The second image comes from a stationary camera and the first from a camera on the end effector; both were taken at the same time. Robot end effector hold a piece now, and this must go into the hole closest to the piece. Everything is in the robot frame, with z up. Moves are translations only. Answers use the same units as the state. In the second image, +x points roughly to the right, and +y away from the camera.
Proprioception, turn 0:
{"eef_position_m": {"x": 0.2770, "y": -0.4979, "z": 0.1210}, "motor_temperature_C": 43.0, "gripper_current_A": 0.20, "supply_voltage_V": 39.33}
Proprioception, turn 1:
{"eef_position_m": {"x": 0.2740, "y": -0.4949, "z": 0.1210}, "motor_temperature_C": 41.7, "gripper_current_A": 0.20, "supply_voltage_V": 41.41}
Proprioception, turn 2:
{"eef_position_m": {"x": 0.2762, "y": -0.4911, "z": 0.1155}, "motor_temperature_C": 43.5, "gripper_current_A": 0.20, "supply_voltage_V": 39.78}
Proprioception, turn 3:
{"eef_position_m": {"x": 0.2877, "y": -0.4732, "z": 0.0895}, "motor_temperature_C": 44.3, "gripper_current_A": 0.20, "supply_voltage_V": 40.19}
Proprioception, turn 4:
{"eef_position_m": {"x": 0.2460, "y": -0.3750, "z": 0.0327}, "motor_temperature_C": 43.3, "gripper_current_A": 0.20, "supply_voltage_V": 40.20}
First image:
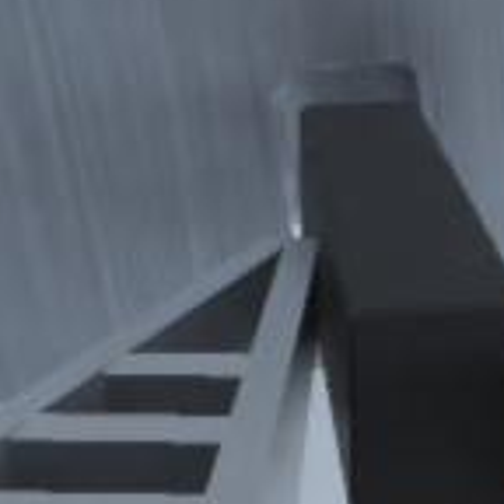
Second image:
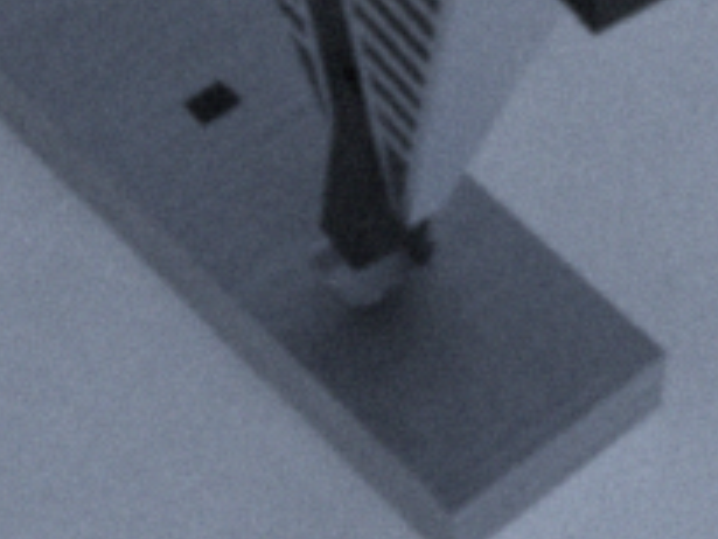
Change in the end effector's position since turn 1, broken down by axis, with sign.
{"x": -0.0280, "y": 0.1199, "z": -0.0883}
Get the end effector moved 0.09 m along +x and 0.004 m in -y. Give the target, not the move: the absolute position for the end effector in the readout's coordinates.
{"x": 0.3360, "y": -0.3790, "z": 0.0327}
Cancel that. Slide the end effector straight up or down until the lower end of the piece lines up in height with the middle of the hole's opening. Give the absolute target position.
{"x": 0.2460, "y": -0.3750, "z": 0.0274}
